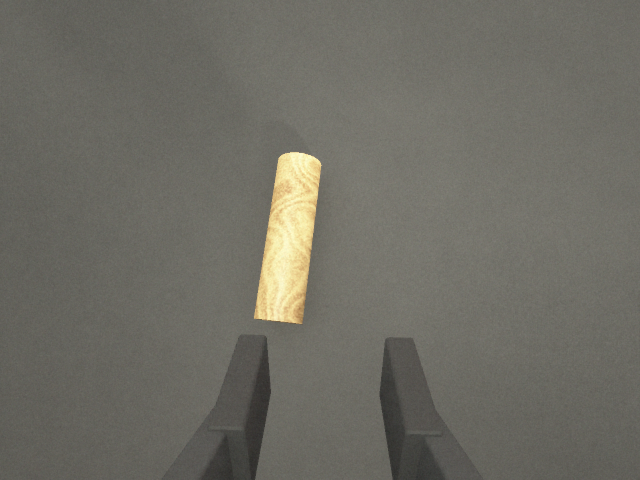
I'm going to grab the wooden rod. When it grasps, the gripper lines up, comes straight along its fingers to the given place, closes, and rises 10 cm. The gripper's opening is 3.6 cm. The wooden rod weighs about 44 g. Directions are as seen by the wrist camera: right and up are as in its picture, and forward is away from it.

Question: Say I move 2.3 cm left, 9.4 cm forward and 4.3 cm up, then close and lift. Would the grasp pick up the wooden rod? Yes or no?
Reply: No
